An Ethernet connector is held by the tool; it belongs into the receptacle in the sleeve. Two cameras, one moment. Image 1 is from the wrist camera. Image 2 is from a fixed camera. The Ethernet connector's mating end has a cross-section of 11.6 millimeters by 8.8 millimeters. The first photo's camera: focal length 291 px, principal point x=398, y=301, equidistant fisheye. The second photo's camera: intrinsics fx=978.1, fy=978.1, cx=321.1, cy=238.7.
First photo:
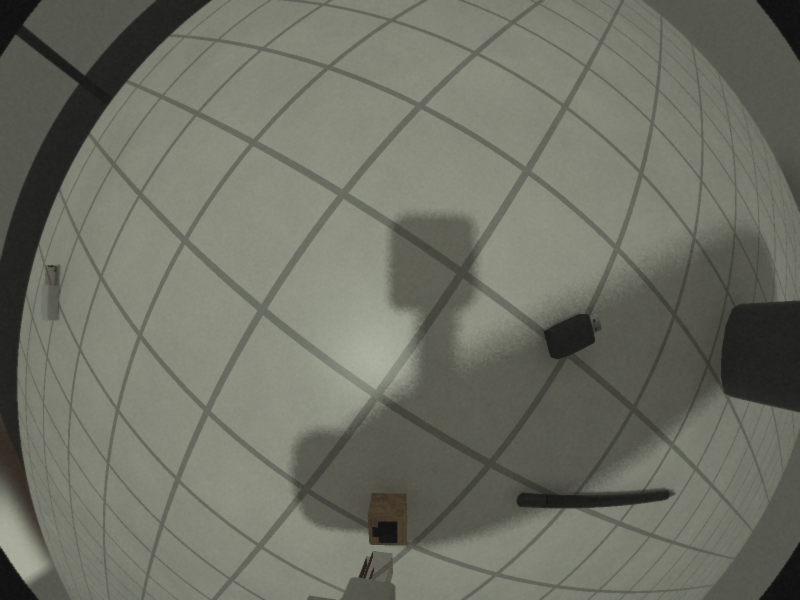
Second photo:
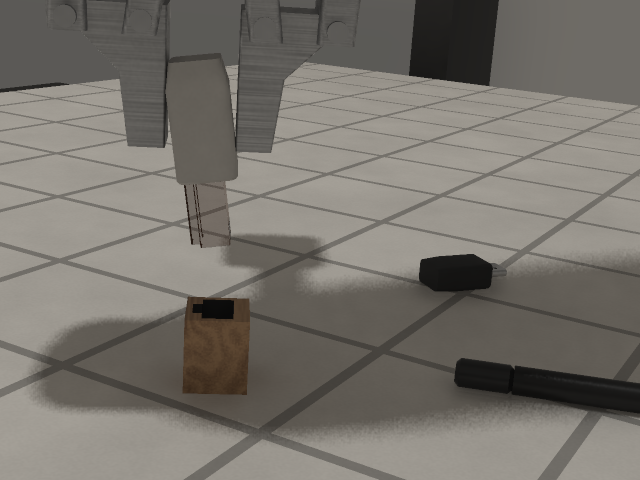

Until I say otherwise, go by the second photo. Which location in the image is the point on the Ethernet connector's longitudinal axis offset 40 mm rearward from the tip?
x=195, y=62
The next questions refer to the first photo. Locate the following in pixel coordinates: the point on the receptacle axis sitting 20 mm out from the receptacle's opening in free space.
x=385, y=568
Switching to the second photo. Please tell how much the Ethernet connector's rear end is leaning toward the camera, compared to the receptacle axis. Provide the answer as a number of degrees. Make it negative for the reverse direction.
-1
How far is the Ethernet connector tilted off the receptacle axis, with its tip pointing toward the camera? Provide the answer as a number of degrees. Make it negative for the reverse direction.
+1
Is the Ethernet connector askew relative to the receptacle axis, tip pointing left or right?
right
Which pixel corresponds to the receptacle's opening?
x=218, y=309
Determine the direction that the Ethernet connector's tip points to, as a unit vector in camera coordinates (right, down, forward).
[0.08, 0.96, 0.28]
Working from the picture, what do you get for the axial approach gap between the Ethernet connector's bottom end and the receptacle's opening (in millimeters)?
16.7 mm
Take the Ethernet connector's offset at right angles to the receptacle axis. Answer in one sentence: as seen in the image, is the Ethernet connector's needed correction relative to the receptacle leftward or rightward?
Its needed correction is rightward.
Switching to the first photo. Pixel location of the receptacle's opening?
x=387, y=532
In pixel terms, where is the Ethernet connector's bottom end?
x=383, y=562
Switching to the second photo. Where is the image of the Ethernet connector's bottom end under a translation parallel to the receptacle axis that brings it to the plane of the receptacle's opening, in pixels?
x=213, y=308
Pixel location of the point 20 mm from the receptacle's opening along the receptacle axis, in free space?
x=221, y=226
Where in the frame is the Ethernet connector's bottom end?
x=216, y=239
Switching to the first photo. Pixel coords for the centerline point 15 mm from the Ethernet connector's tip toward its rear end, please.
x=373, y=593
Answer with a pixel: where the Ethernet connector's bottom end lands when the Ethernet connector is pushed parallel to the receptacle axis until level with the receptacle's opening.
x=385, y=532
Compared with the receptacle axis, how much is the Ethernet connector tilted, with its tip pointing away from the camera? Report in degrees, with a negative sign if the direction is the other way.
0
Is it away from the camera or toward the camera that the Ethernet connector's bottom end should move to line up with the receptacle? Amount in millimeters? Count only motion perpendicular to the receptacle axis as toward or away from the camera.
toward, 0.1 mm
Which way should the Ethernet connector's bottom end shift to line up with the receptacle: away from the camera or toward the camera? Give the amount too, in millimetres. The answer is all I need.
toward, 0.1 mm
